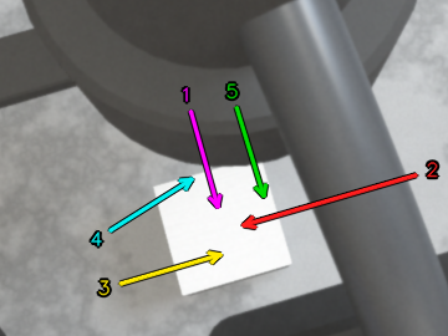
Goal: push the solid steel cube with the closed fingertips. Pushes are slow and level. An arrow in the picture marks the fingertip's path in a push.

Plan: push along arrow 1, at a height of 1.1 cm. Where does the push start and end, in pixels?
From (191, 111) to (217, 206)

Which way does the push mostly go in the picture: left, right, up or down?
down

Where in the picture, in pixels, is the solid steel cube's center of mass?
(223, 229)

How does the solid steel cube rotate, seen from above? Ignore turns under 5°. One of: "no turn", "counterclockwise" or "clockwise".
no turn
